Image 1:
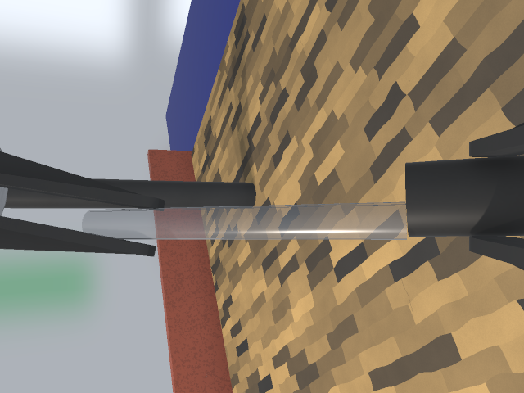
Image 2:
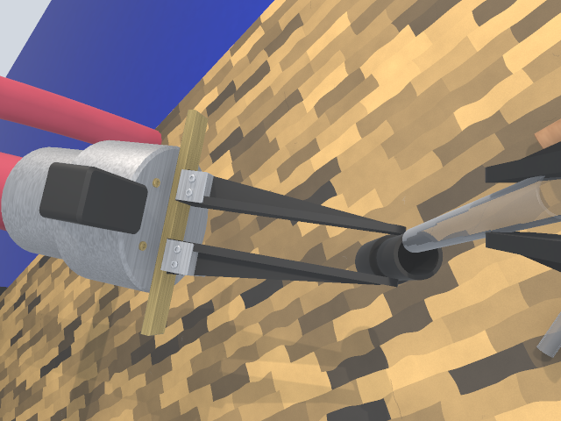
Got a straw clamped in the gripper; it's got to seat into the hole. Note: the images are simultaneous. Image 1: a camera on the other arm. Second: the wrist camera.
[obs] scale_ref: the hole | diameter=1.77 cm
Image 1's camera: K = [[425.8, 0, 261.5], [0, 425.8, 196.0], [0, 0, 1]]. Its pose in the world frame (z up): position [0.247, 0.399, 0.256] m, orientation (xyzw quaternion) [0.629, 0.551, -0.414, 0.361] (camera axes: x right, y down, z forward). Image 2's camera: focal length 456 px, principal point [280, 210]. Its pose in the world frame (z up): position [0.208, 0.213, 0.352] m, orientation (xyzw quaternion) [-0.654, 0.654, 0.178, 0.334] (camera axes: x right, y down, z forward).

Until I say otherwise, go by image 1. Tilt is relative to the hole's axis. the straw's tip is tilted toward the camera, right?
no

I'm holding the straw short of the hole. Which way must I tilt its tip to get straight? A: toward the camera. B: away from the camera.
A

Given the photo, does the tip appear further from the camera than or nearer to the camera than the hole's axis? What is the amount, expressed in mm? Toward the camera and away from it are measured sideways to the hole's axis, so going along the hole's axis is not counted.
nearer, 2.4 mm
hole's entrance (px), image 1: [407, 199]
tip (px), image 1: [406, 220]
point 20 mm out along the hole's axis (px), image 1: [338, 202]
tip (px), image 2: [414, 240]
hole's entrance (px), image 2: [418, 255]
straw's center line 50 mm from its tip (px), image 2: [456, 226]
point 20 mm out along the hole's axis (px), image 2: [435, 252]
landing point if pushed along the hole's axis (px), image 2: [414, 240]
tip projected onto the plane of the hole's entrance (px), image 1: [407, 220]
